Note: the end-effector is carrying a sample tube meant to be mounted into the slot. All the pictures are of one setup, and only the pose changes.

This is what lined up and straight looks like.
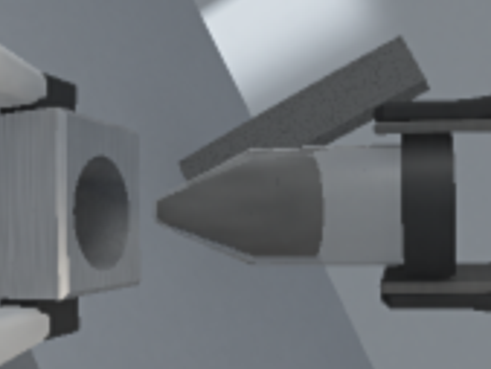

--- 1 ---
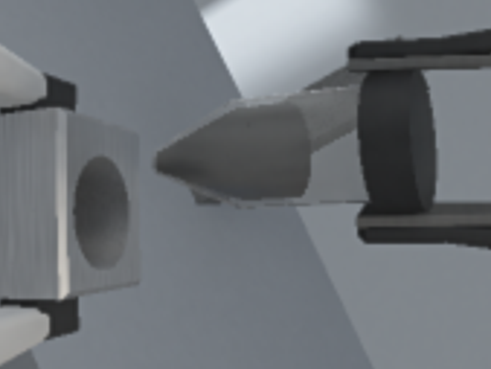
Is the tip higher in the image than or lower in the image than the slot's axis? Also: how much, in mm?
Higher, 11 mm
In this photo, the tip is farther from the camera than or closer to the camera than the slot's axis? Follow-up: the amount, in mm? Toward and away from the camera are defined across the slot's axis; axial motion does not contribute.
Farther, 11 mm
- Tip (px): [158, 162]
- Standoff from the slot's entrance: 9 mm

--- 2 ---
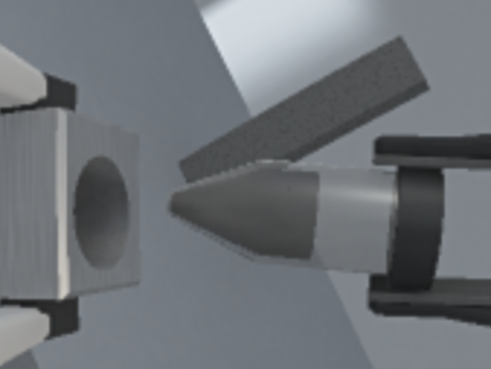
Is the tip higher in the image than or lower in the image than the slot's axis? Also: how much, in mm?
Higher, 2 mm
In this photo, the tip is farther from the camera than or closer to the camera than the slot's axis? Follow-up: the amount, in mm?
Farther, 14 mm
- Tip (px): [170, 203]
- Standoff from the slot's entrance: 11 mm

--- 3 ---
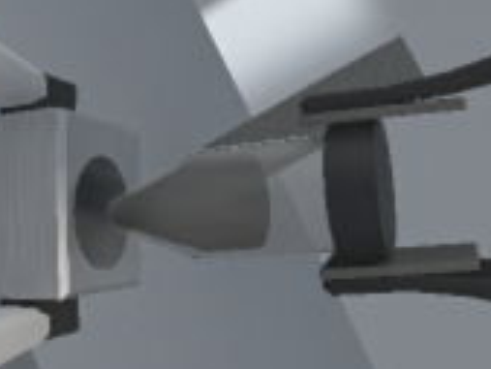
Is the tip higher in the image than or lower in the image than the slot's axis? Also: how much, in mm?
0 mm
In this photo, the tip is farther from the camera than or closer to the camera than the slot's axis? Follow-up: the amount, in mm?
Farther, 4 mm
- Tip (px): [114, 214]
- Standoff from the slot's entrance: 0 mm

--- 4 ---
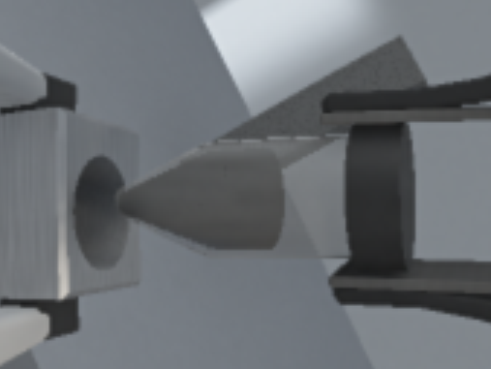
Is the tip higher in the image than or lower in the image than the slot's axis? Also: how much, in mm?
Higher, 2 mm
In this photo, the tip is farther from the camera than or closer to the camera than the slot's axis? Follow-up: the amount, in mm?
Closer, 1 mm
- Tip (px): [121, 203]
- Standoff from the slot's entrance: 5 mm

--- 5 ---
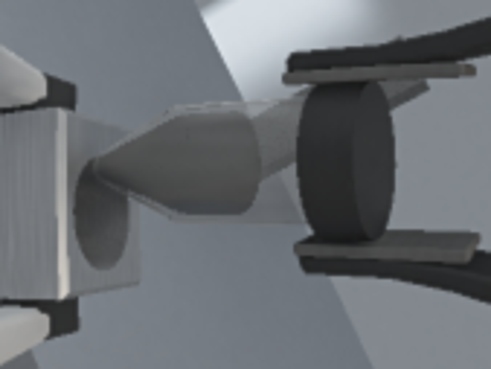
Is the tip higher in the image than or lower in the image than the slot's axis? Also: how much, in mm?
Higher, 10 mm
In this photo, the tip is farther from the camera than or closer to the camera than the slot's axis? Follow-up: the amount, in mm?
Closer, 1 mm
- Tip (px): [101, 167]
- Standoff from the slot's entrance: 1 mm

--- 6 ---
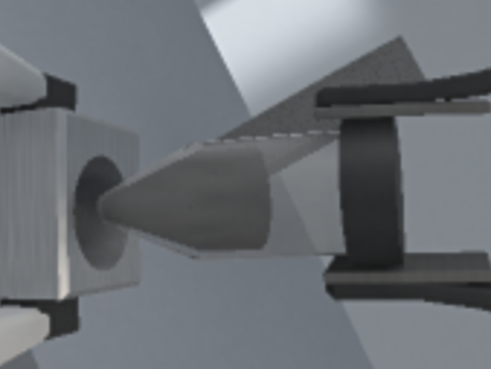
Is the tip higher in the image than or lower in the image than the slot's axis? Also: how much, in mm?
Higher, 1 mm
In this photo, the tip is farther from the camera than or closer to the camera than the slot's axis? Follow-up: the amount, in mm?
Closer, 5 mm
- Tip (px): [104, 208]
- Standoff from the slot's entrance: 3 mm

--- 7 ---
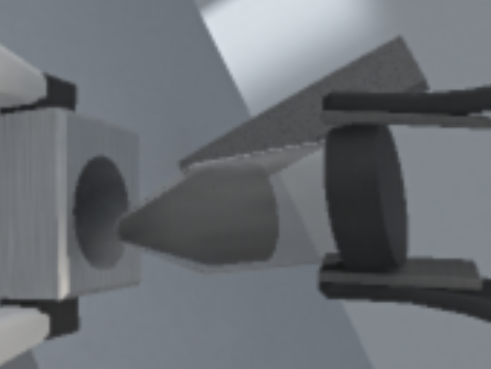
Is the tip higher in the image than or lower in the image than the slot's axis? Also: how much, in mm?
Lower, 4 mm
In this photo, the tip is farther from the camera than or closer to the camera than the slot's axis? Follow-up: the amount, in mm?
Farther, 3 mm
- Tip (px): [121, 231]
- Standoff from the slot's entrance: 3 mm
